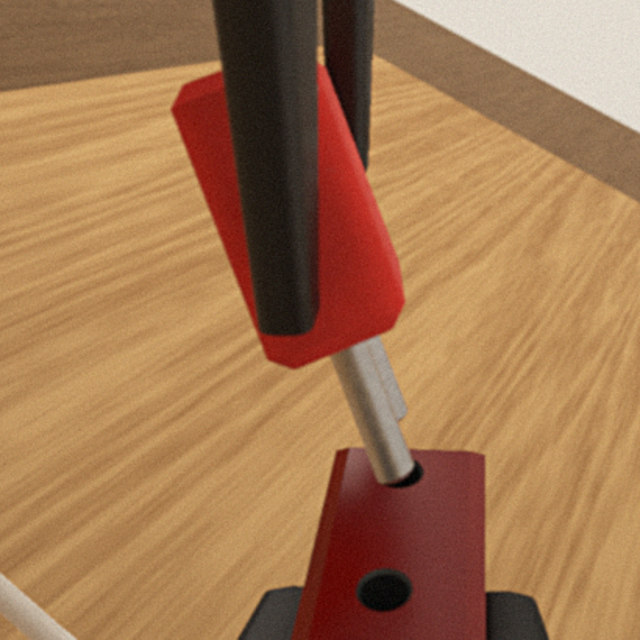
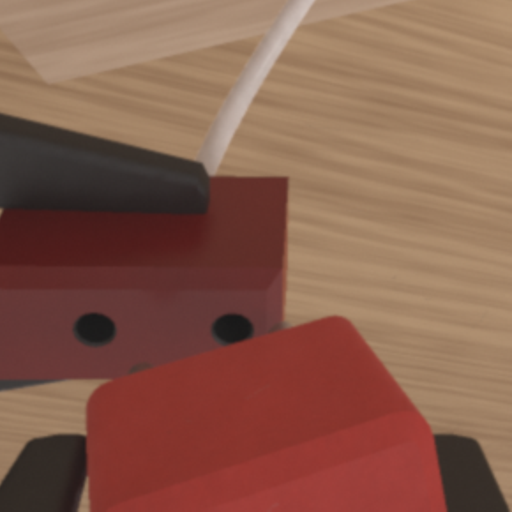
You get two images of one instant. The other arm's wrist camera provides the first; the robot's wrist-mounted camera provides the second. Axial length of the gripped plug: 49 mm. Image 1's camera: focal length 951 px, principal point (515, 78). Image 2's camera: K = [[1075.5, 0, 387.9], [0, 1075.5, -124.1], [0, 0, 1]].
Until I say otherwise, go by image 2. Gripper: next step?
Tilt the gripped plug's rear end 9.4° to the left and 25.6° further from the camera, pivoting on its tip. Roll it 9.2° clockwise, as seen from its rear end. Shift the gripped plug 7.2 mm to the left and 1.6 mm further from the camera. Then guide it straight in.
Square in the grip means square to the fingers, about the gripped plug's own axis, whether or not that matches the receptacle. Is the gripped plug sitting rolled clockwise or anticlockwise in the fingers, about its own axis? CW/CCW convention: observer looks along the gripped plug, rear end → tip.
Anticlockwise
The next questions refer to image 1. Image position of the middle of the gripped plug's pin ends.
(395, 445)
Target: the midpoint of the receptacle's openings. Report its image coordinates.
(392, 526)
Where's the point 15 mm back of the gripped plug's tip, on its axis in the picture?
(351, 332)
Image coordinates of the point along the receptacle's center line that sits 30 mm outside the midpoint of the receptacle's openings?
(399, 292)
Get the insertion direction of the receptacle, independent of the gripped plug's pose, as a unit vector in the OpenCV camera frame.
[-0.06, 0.97, 0.26]
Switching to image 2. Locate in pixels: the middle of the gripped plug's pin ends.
(213, 356)
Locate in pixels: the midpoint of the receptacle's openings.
(163, 330)
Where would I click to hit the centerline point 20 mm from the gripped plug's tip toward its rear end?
(235, 418)
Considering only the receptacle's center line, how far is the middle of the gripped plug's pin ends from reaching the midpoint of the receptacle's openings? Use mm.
5.4 mm
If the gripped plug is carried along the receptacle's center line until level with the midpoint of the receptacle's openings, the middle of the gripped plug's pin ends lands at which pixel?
(217, 327)
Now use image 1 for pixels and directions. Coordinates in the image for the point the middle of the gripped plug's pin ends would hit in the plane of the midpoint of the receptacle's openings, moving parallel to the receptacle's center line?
(394, 483)
